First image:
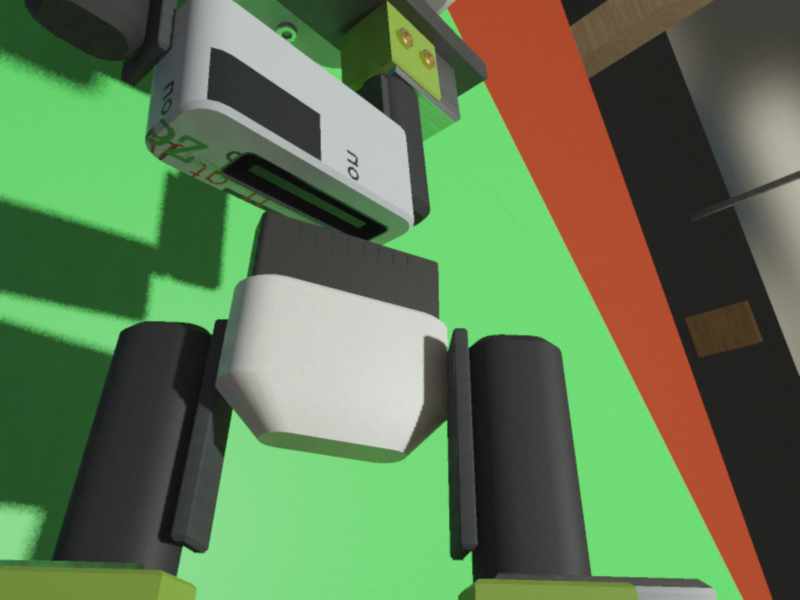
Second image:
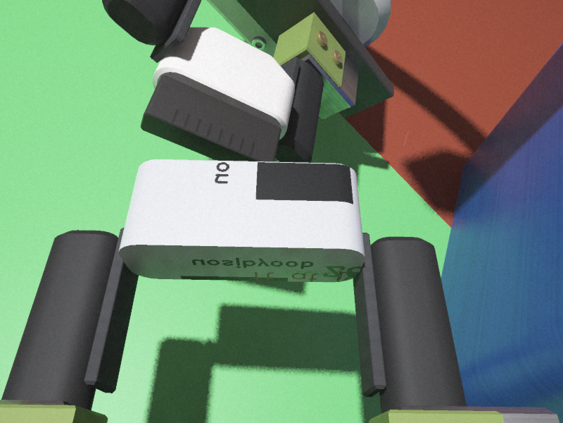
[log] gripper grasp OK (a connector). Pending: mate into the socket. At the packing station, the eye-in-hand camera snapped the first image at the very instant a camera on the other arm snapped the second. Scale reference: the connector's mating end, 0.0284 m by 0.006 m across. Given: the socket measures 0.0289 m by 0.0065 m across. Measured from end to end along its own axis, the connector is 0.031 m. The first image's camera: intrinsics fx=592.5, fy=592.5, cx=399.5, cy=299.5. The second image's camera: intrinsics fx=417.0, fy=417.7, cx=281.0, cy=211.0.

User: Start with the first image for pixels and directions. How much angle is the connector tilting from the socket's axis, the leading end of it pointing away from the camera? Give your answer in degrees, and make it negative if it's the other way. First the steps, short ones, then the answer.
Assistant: If it were straight, the connector would be seen about 61° from end-on
It's seen about 54° from end-on
Its back end leans 61 - 54 = 7° nearer to the camera, so its leading end points further from the camera
Final answer: 7
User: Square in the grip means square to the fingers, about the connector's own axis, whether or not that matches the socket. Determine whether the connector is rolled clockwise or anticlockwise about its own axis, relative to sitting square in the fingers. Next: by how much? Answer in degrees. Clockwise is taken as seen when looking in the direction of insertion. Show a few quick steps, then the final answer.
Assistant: Across its leading end, its midline runs from (259, 220) to (431, 271)
Square in the fingers, that would run from (257, 243) to (442, 251)
So it's rolled about 23° clockwise
Final answer: Clockwise, 23 deg
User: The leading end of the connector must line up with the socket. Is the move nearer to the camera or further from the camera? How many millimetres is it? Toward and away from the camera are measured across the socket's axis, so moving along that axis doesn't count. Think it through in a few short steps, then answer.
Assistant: The first image: leading end at (350, 247), socket at (312, 203)
The second image: leading end at (208, 148), socket at (232, 182)
Let g be the gap along the axis, d the offset away from the first image's camera, and s the offset to the right in the first image
s ≈ 5.6 mm
In the first image it looks 6.5 mm out along the axis: 0.83 g + 0.55 d - 0.02 s = 6.5
In the second image it looks 6.4 mm out along the axis: 0.82 g - 0.45 d + 0.35 s = 6.4
Solving: g = 6.6 mm, d = 2.1 mm
Final answer: Nearer, 2.1 mm
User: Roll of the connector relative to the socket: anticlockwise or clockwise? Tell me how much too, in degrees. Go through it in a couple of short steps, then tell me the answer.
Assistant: Across its leading end, its midline runs from (259, 220) to (431, 271)
Matched to the socket, that would run from (278, 199) to (409, 286)
So it's rolled about 24° anticlockwise
Final answer: Anticlockwise, 24 deg
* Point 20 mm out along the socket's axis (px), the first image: (313, 324)
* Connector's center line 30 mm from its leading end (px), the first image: (335, 438)
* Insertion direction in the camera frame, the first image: [-0.07, -0.91, 0.41]
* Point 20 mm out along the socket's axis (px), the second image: (238, 111)
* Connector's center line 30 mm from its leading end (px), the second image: (238, 55)
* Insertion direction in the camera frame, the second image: [-0.01, 0.85, -0.52]
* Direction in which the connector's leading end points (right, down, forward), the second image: [-0.16, 0.84, -0.51]
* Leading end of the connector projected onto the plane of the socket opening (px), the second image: (204, 174)
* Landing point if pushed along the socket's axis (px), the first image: (348, 210)
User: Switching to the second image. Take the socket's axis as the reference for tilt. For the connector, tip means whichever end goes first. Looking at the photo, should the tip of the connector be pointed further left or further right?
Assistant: It should be pointed further right.
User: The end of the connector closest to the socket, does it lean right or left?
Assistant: It leans left.
